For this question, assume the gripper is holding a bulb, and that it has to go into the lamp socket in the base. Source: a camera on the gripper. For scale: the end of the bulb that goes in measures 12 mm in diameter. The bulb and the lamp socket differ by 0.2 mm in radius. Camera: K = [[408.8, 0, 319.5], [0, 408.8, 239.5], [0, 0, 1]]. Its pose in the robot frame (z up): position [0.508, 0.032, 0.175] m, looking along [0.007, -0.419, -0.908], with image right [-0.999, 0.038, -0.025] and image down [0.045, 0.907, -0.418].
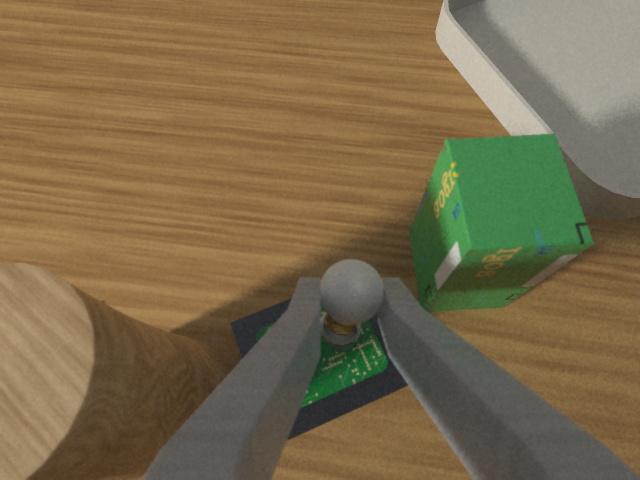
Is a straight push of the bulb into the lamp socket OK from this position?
No. Swing the bulb's back end 6° left and 6° down in the image, pivoting on its bottom. Then guide it straight in.
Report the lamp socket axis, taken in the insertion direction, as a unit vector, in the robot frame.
[0.00, 0.00, -1.00]
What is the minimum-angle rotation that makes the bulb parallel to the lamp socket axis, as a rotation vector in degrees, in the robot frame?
[-6, 7, 0]
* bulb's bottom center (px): x=341, y=319
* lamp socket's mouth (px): x=340, y=325
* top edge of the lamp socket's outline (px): x=340, y=308
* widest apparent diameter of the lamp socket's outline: 34 px
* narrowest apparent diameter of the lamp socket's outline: 33 px
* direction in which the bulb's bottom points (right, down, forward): [-0.08, 0.52, 0.85]
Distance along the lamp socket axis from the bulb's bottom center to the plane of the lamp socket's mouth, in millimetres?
Hard to tell when looking along the axis: about 0 to 14 mm. A look from the side would help.
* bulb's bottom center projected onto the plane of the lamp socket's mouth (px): x=340, y=324
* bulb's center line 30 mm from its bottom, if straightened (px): x=343, y=294
